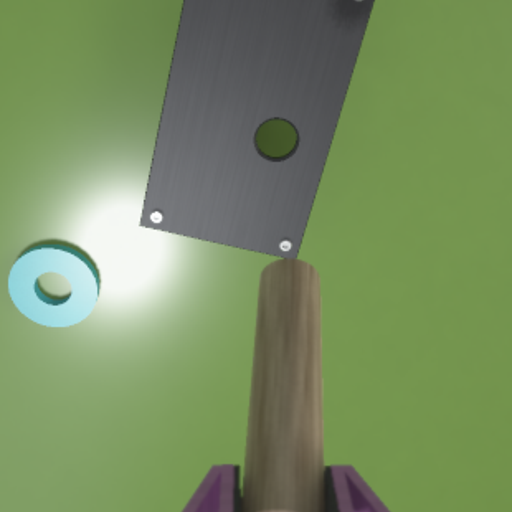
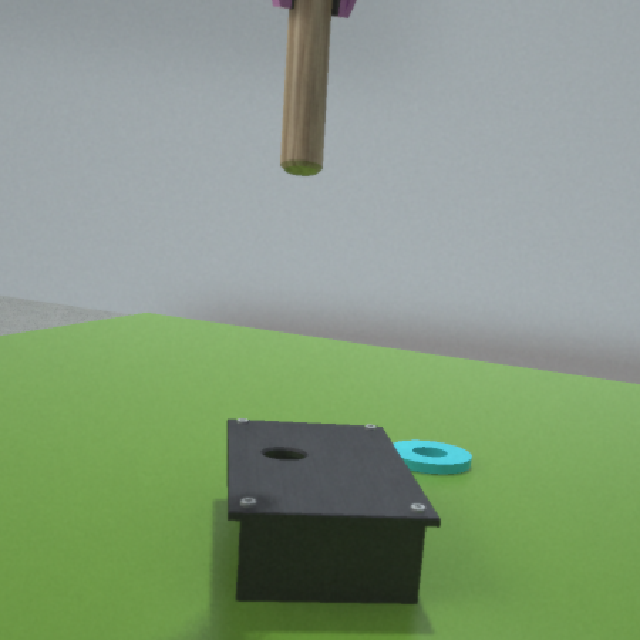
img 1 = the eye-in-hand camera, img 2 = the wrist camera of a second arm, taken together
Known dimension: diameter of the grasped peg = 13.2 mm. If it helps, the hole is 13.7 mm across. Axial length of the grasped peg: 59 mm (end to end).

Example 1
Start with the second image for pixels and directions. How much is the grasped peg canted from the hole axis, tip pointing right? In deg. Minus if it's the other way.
1

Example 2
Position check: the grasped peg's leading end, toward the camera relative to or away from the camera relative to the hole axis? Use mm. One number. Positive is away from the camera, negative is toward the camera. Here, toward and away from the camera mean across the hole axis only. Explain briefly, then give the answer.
The second image: tip at (301, 171), hole at (284, 453)
The first image: tip at (290, 276), hole at (276, 140)
Let g be the gap along the axis, d the offset away from the second image's camera, and s the offset to the right in the second image
s ≈ -0.9 mm
In the second image it looks 86.8 mm out along the axis: 0.96 g + 0.28 d = 86.8
In the first image it looks 29.8 mm out along the axis: 0.29 g + 0.85 d - 0.43 s = 29.8
Solving: g = 89.2 mm, d = 4.2 mm
=> 4.2

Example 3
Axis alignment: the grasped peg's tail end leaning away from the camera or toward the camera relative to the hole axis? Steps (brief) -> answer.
If it were straight, the grasped peg would be seen about 91° from end-on
It's seen about 107° from end-on
Its tail end leans 107 - 91 = 16° away from the camera, so its tip points toward the camera
=> Away

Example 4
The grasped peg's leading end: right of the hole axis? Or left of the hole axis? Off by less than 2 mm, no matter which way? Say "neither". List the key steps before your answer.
Tip at (301, 171), hole at (284, 453)
Gap along the axis ≈ 89.1 mm
Pushed straight in, it lands at (281, 449)
Its miss has a component of 2.7 px left
Scale that way ≈ 3.06 px/mm
Offset = 2.7 / 3.06 = 0.9 mm
=> neither
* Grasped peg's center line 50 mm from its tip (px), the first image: (283, 489)
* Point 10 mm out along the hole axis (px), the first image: (277, 148)
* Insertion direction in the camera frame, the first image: [0.02, -0.39, 0.92]
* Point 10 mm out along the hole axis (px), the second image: (286, 423)
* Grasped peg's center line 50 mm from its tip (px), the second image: (310, 10)
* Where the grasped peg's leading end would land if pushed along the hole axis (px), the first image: (274, 153)

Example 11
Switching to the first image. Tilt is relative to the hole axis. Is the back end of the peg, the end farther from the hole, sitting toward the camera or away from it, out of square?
Away from it

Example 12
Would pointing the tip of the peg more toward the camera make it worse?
Yes

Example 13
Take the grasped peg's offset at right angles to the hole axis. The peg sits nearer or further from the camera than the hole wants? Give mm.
Further, 4.5 mm.

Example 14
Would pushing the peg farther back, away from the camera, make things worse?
Yes
